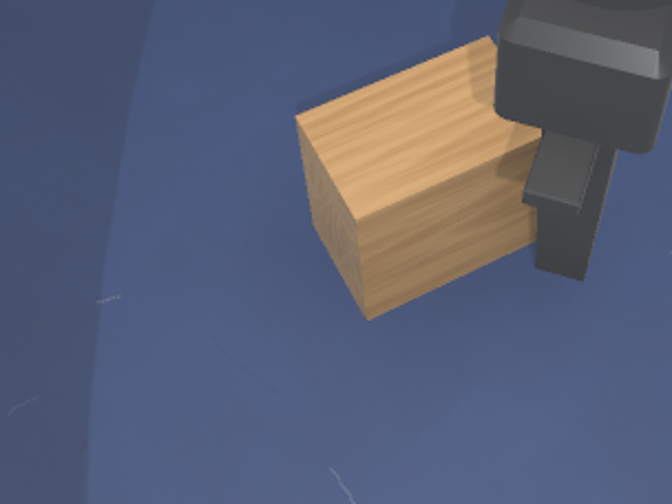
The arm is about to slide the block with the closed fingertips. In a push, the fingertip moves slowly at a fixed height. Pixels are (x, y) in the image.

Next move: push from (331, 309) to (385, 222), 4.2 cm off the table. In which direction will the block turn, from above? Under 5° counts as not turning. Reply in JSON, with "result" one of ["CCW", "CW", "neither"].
{"result": "neither"}
